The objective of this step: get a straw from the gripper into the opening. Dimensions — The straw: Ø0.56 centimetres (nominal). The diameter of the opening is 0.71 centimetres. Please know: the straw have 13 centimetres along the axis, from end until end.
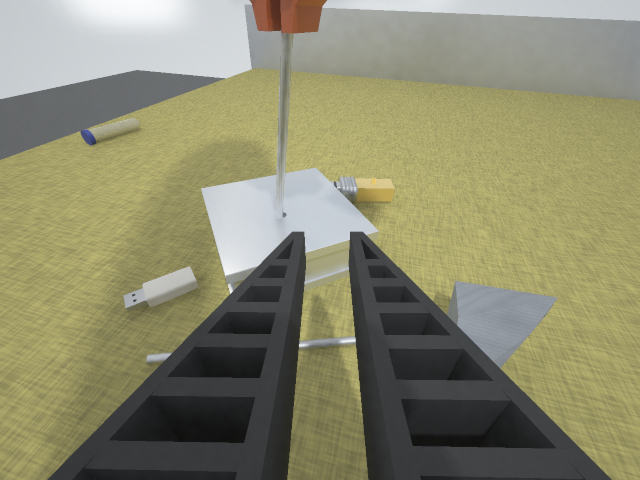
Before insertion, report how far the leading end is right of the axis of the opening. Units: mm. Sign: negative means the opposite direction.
-2
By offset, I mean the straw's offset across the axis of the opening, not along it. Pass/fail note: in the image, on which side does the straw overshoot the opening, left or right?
Left
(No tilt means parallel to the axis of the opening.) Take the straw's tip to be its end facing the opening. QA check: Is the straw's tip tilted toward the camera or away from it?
The tip is tilted 4.9° away from the camera.
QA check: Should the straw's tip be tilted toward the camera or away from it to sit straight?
The tip should be tilted 4.9° toward the camera.
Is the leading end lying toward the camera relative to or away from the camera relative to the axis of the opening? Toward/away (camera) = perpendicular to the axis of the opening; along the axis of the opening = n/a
Toward
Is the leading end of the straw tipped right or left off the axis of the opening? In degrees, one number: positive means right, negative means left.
-5.5
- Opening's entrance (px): (281, 214)
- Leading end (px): (278, 216)
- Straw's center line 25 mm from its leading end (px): (280, 187)
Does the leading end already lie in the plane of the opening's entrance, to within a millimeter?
Yes
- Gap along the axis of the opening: 1 mm
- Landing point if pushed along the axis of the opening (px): (279, 217)
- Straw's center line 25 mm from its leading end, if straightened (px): (276, 185)
